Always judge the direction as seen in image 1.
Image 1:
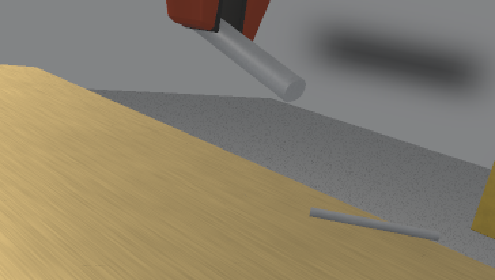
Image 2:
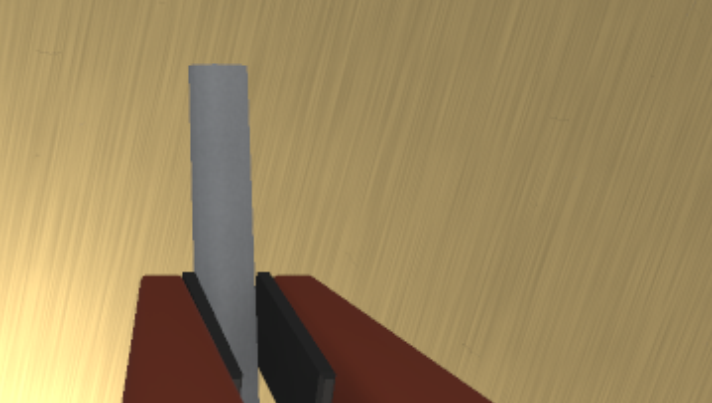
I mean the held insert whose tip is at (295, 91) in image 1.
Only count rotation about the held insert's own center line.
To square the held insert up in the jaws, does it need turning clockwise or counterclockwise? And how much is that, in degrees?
clockwise, 24°
